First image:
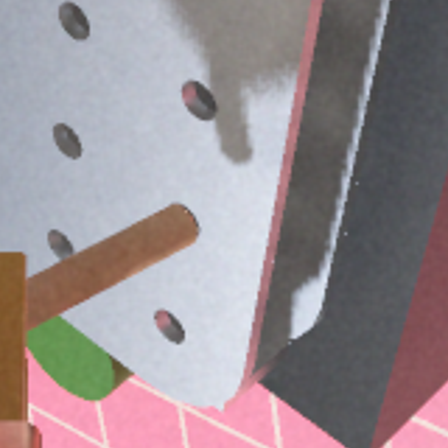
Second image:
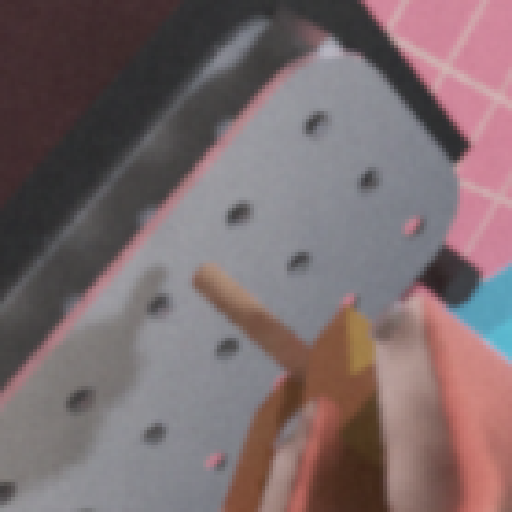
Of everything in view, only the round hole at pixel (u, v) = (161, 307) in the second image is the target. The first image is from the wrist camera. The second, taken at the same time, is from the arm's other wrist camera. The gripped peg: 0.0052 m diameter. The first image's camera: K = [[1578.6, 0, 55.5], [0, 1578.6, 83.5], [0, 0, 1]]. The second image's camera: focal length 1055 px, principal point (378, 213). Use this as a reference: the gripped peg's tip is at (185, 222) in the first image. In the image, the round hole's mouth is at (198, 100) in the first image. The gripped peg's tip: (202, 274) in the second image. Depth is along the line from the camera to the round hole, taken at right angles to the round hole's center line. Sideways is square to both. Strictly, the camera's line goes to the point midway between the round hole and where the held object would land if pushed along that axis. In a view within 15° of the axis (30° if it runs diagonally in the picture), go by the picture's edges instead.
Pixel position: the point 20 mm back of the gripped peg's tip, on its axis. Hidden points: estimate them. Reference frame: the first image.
(42, 296)
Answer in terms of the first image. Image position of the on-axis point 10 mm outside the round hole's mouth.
(141, 141)
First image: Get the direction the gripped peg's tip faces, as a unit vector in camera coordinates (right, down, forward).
[0.82, -0.37, 0.43]
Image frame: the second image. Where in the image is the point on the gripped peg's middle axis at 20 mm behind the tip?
(286, 348)
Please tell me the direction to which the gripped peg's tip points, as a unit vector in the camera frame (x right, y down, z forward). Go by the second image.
[-0.71, -0.53, 0.46]
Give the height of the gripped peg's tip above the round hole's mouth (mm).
8.5 mm
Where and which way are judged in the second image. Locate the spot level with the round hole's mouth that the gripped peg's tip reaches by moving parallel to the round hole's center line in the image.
(175, 248)
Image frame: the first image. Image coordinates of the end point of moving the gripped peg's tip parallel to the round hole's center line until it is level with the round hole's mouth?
(232, 186)
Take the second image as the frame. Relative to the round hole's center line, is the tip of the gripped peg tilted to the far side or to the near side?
near side
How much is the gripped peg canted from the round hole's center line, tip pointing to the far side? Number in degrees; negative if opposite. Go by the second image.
-11
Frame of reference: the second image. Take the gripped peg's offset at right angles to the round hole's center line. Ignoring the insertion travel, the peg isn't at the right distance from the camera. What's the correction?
Move it farther from the camera.
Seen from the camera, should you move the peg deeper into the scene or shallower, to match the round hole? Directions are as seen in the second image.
Deeper
